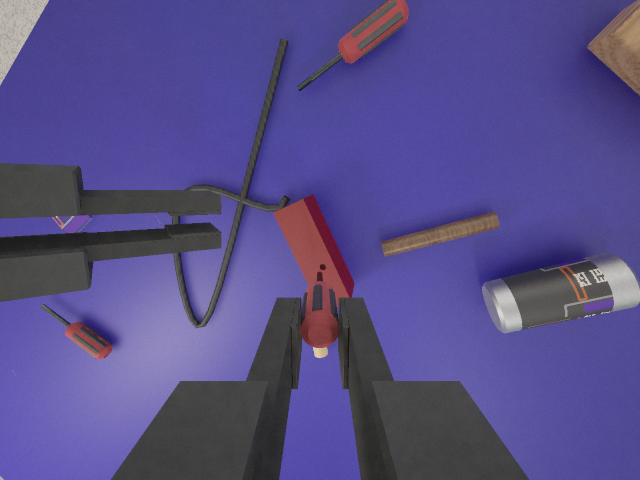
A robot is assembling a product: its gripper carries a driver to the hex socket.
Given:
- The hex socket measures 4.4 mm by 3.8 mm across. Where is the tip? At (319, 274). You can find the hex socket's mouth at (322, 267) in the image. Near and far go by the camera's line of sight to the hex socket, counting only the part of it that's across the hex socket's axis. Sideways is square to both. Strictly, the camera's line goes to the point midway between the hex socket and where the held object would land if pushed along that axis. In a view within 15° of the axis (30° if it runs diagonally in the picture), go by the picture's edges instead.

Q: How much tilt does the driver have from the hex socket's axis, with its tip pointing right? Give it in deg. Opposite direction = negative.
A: -8

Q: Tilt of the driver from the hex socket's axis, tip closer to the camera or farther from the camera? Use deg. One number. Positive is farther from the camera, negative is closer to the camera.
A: +8

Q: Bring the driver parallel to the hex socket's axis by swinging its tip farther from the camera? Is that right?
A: no
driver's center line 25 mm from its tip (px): (319, 287)
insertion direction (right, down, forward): [0.18, -0.24, 0.95]
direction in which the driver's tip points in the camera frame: [0.00, -0.18, 0.98]
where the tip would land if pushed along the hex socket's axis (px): (322, 268)
